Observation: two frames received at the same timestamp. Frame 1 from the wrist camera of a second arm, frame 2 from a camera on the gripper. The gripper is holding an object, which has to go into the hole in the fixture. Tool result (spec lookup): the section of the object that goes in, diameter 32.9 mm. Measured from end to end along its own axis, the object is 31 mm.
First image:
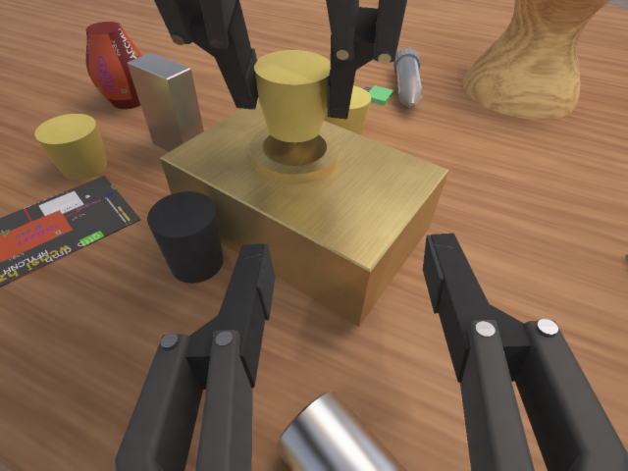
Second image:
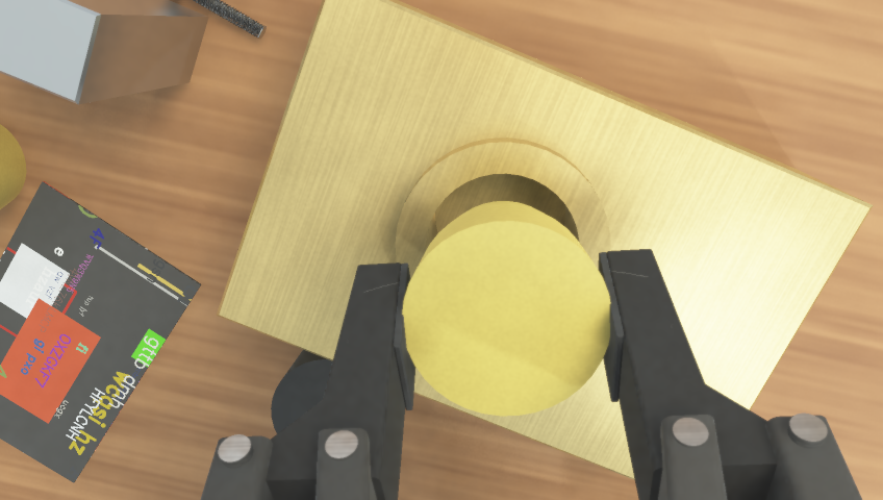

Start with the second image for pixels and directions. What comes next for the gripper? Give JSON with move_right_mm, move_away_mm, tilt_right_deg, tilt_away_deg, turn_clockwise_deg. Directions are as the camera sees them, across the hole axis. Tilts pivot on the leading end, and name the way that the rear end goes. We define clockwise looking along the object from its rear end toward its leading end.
{"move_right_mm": 0.0, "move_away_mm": -0.2, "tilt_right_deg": 0, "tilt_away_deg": 0, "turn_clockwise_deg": 0}
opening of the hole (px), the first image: [294, 145]
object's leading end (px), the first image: [294, 126]
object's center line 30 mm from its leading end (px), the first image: [293, 67]
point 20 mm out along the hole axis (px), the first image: [294, 111]
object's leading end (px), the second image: [502, 266]
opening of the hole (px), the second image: [502, 249]
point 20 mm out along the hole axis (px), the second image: [503, 278]
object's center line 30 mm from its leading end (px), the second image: [506, 321]
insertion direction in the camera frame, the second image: [0.06, -0.29, 0.96]
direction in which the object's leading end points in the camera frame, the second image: [0.06, -0.29, 0.96]
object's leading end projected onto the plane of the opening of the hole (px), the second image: [501, 250]
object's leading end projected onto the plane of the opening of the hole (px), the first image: [294, 146]
